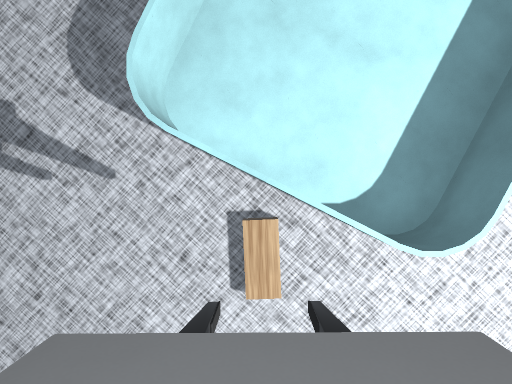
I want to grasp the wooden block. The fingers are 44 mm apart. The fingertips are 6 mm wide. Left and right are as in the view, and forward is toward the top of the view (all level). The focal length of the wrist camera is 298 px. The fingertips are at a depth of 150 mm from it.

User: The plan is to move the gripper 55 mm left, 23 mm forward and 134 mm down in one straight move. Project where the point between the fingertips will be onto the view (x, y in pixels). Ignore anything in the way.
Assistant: (206, 224)

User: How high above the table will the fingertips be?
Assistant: 17 mm

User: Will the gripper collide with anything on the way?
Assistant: No.

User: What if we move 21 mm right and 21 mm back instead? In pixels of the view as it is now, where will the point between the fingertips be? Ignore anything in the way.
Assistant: (305, 347)

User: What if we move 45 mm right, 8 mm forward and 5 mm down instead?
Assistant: (351, 288)
